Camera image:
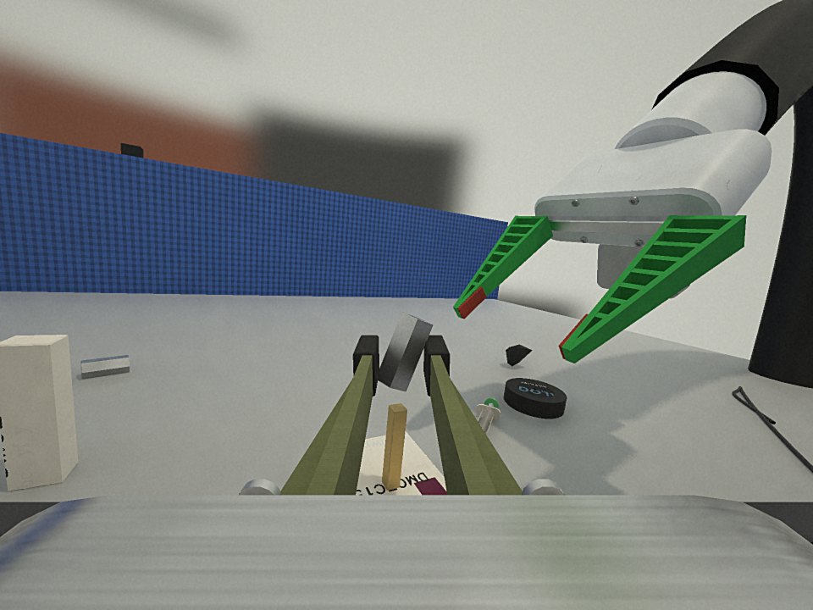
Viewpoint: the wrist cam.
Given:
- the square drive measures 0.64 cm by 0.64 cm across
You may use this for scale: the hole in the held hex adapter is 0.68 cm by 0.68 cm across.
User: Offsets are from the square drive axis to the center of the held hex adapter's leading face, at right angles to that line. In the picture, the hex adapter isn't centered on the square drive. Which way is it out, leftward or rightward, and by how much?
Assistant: Leftward, 3.7 mm
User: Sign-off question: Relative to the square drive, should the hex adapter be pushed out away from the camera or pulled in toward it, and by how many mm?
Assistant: Out away from the camera, 5.7 mm
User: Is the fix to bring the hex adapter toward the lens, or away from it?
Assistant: Away from the lens, 5.7 mm.
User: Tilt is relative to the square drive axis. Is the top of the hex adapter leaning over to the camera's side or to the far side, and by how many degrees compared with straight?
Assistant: To the far side, 8 degrees.
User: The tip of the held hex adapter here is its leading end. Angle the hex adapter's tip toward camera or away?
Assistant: away
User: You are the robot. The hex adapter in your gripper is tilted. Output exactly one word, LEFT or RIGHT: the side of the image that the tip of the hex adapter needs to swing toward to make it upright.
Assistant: RIGHT
